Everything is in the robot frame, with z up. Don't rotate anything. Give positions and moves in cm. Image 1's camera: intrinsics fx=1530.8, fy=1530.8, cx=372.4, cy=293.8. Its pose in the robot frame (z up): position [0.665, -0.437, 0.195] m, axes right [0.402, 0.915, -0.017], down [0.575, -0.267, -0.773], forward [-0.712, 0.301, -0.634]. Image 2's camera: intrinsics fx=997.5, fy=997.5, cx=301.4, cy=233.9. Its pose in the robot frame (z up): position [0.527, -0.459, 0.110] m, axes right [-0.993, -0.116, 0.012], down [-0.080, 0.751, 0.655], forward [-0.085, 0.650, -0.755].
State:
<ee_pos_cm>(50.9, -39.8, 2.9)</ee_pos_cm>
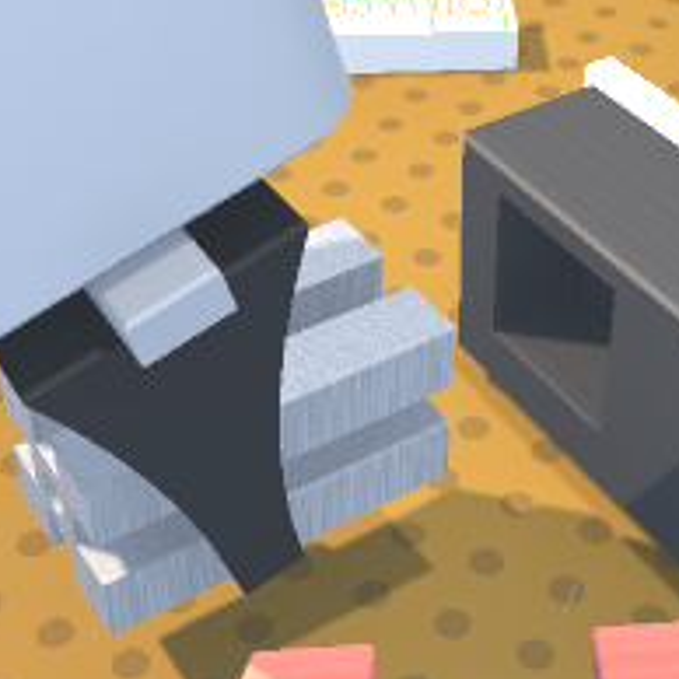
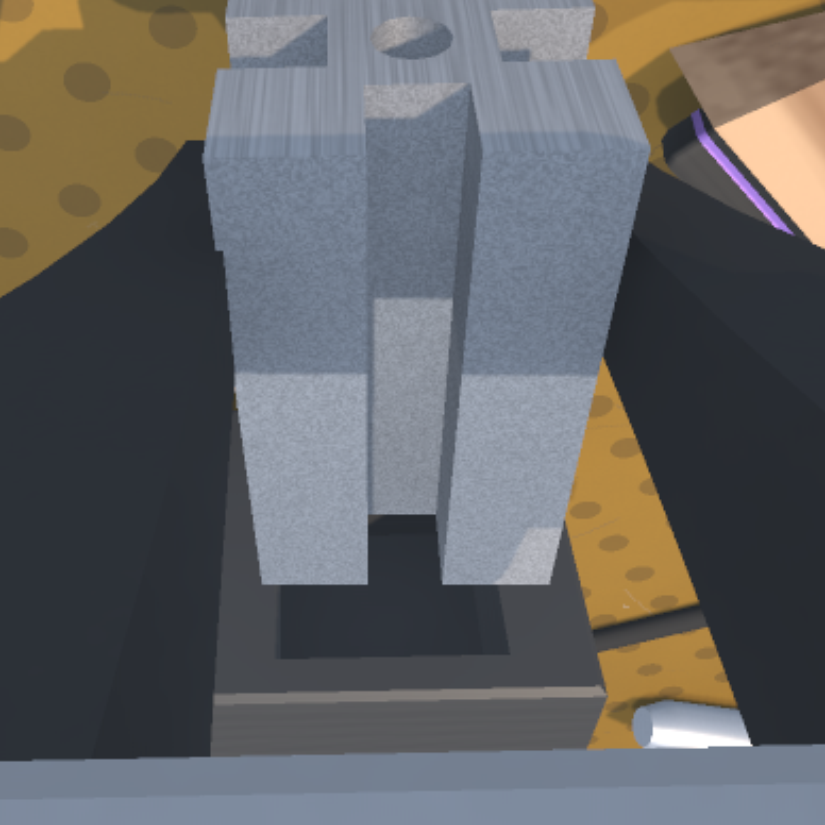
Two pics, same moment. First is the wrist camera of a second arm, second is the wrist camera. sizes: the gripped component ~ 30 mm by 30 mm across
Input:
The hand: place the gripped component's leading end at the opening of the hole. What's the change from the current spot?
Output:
(-0.4, 2.9, -0.7)
